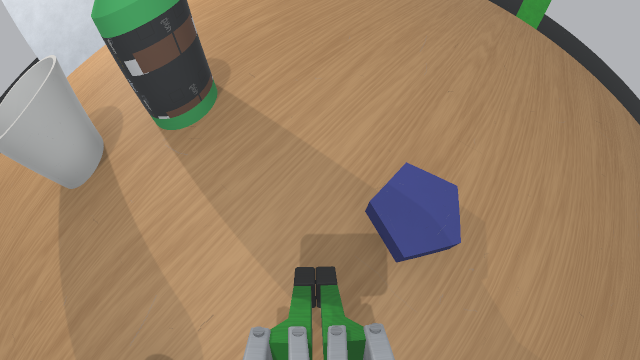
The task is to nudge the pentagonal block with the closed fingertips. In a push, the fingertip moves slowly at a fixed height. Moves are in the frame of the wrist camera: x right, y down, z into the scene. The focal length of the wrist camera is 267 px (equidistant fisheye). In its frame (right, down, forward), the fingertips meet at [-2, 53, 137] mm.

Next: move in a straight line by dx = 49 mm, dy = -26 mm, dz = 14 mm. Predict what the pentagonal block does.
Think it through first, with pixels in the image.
The push goes from [315, 279] to [398, 225].
In the image, it goes mostly right.
The center of mass is at [417, 213].
The push's line passes through the center of mass.
Pushing right, through the center of mass, slides it with almost no turn.
Answer: It slides along with almost no turn.

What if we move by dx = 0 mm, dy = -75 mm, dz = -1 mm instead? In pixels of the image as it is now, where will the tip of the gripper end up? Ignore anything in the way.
[315, 137]

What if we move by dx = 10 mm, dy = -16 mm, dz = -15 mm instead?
[335, 259]
